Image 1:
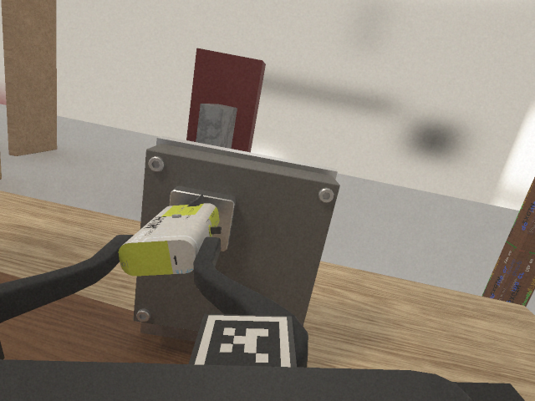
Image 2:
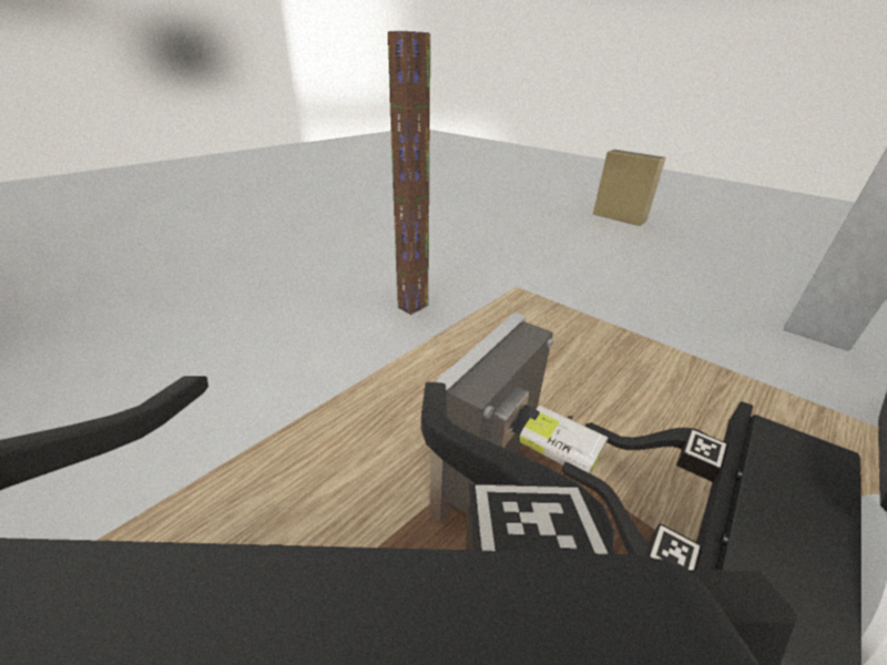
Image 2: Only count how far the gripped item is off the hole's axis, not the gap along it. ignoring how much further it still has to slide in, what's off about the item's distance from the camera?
it's too close
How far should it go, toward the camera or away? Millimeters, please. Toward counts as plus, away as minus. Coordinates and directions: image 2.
-5.2 mm
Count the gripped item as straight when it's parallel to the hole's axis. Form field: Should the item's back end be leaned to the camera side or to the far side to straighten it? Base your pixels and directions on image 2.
The back end should be leaned 2° to the far side.
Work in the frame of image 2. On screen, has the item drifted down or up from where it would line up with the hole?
Up
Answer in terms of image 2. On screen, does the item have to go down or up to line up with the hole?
Down
